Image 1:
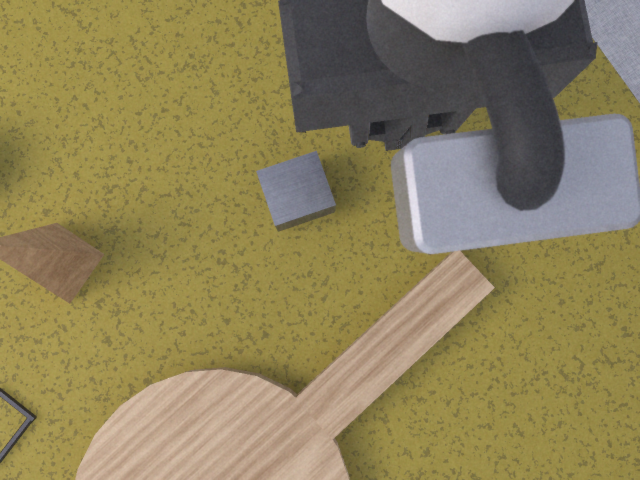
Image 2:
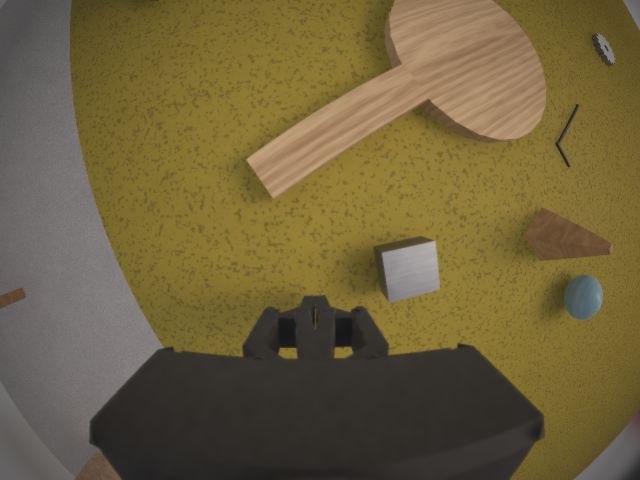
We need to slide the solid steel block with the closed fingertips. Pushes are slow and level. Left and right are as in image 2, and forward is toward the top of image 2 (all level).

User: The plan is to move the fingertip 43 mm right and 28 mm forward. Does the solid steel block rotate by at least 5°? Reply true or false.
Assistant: true
